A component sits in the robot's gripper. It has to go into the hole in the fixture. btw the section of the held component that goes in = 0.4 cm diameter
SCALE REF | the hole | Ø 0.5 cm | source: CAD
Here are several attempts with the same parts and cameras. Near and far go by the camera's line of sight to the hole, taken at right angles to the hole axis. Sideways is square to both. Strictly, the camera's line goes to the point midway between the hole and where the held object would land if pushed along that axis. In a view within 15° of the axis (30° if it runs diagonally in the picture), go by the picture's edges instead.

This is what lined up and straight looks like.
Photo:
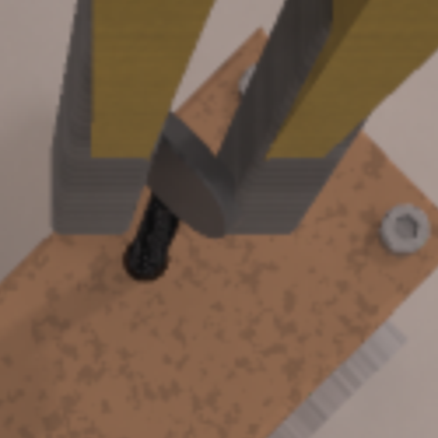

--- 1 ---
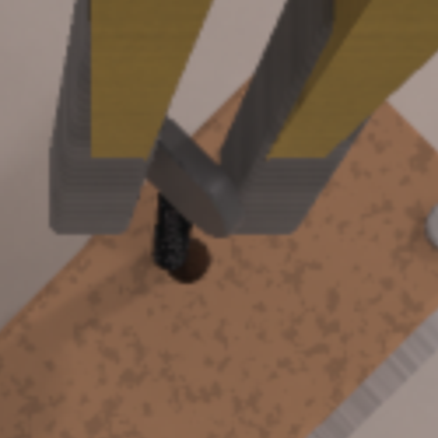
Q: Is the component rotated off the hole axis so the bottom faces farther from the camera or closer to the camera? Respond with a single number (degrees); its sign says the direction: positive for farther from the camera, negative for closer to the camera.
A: 0
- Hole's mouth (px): (187, 260)

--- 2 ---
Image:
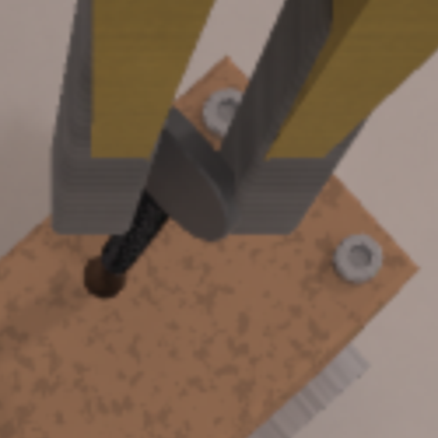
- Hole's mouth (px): (104, 276)

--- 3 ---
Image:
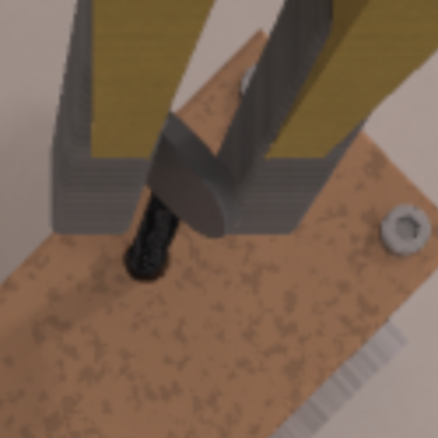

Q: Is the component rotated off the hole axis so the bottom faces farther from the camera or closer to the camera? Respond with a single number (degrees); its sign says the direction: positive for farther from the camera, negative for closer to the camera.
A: 0
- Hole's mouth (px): (146, 259)

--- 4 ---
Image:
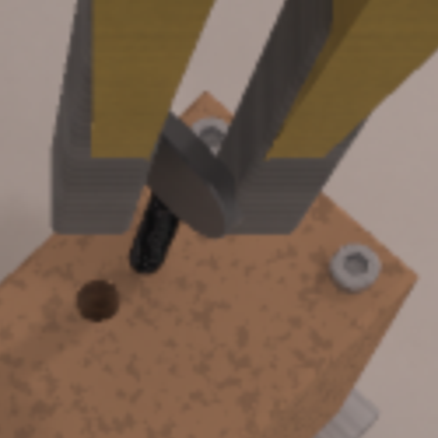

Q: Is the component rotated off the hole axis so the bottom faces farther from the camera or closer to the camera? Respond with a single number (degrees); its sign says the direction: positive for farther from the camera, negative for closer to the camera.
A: 9
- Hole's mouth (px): (97, 300)

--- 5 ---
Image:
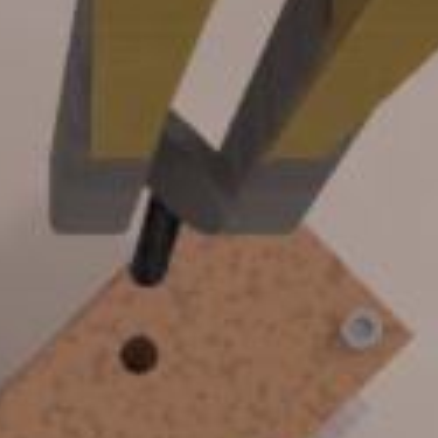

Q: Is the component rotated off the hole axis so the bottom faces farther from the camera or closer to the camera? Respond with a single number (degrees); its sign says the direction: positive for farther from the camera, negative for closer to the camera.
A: -4
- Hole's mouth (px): (138, 354)

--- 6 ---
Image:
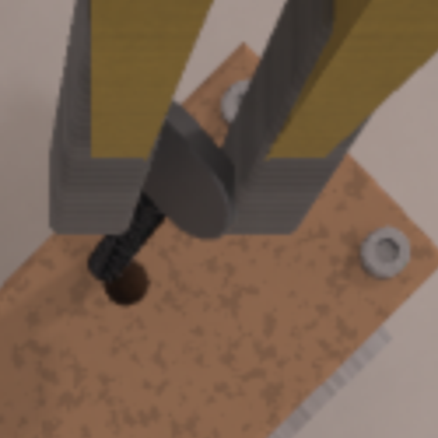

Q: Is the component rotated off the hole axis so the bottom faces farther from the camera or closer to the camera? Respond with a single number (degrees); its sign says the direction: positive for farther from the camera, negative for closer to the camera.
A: -11
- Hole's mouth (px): (126, 282)

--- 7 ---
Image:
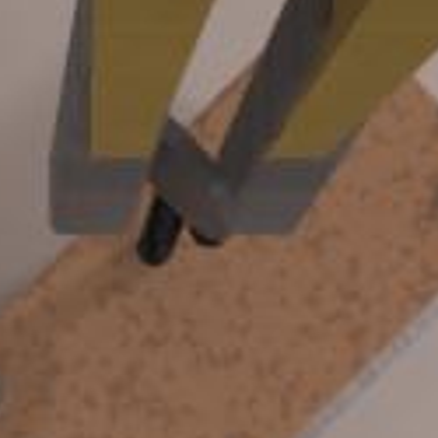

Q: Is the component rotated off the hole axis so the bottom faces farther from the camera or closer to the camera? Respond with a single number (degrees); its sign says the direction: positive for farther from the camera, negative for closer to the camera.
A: 1
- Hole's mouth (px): (210, 224)
